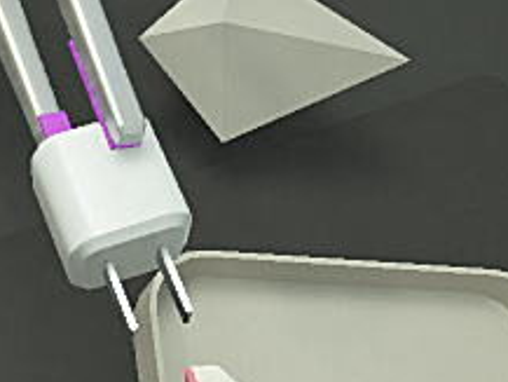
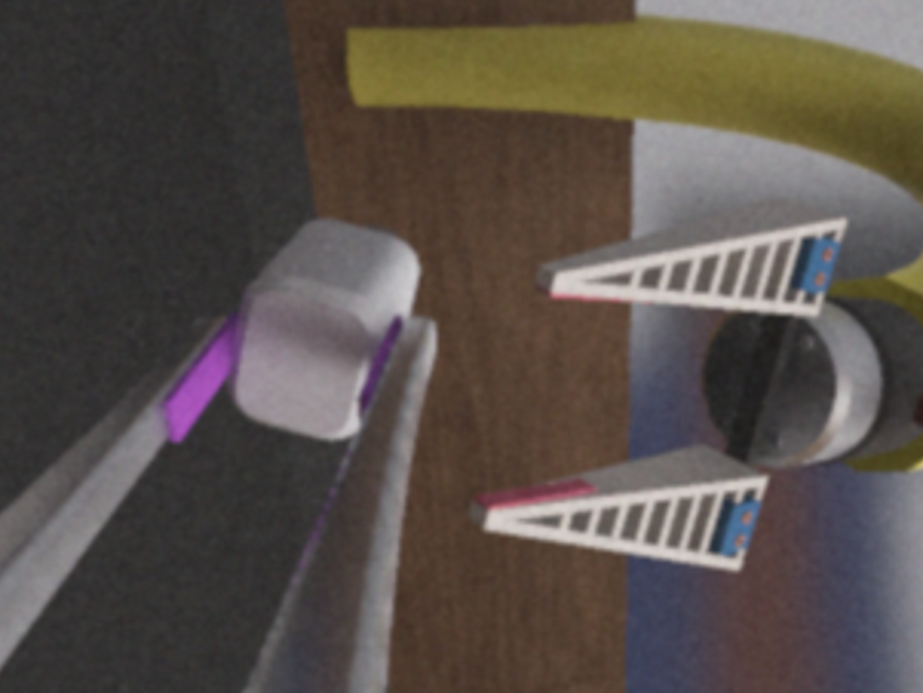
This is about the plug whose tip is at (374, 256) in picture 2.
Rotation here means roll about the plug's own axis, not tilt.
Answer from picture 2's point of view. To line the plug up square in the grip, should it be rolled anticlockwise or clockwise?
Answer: anticlockwise

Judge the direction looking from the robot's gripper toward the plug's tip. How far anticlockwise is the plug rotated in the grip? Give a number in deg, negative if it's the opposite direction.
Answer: -16

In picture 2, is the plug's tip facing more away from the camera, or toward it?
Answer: away

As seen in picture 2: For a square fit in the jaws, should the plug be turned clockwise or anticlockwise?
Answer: anticlockwise
